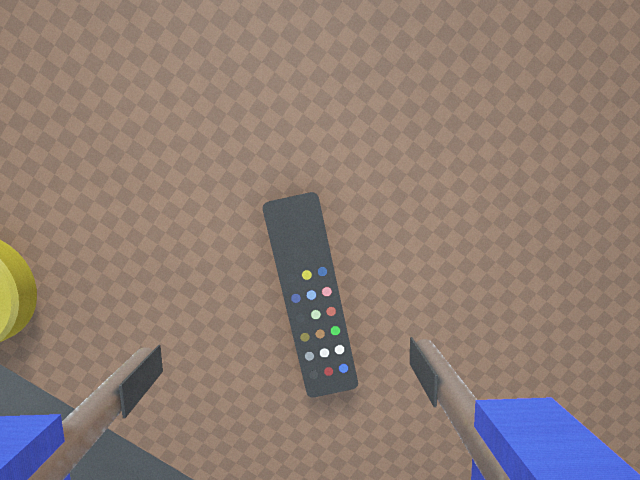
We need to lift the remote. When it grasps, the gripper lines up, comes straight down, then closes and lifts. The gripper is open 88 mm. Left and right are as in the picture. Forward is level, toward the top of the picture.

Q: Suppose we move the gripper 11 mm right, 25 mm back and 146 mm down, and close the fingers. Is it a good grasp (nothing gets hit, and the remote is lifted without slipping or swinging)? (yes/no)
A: yes

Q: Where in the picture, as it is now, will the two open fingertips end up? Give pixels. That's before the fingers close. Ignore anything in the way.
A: (258, 295) and (369, 292)
